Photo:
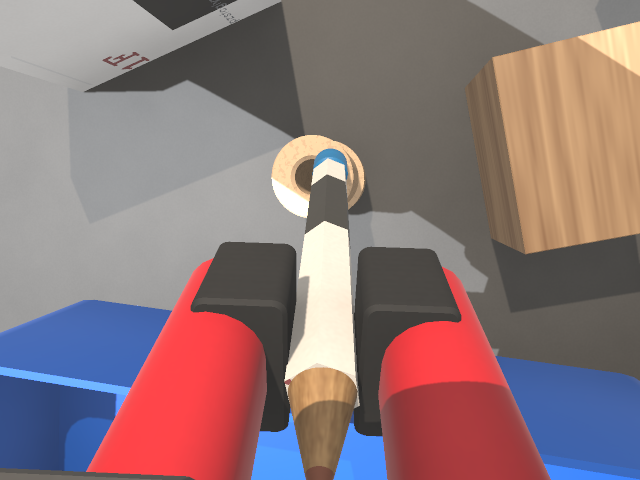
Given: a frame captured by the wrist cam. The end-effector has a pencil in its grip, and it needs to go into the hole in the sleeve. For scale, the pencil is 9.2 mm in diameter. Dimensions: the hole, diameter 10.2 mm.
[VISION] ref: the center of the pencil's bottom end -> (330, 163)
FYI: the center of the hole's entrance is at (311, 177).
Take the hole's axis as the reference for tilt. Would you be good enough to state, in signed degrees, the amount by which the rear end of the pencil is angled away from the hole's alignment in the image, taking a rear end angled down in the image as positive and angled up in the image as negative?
+20.4°
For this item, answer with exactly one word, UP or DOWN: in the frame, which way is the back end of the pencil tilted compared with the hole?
DOWN
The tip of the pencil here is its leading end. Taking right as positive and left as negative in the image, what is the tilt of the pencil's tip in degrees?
-4.9°
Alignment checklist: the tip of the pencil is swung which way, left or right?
left
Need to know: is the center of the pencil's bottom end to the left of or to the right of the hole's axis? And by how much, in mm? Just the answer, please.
5 mm right
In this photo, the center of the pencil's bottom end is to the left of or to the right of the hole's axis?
right
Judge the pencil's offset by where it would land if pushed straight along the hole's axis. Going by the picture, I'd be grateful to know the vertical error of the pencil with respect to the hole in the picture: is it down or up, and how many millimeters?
Up, 4 mm
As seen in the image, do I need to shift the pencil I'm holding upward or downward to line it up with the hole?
downward
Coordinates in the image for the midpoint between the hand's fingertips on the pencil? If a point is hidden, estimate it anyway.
(325, 306)
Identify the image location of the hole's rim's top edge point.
(311, 158)
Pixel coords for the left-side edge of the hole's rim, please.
(294, 177)
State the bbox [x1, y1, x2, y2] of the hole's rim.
[294, 158, 329, 194]
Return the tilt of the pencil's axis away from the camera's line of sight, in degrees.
17.8
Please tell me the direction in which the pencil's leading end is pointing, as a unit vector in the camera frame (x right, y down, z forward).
[0.03, -0.46, 0.89]
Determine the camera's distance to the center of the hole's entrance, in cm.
13.0 cm
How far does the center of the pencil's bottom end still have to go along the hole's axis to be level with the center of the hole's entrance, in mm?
Can't tell exactly from nearly end-on: probably 0 to 13 mm. A look from the side would settle it.
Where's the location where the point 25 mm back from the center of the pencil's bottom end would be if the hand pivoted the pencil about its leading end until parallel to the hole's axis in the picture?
(319, 158)
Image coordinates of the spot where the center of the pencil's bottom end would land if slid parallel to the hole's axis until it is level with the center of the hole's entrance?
(331, 163)
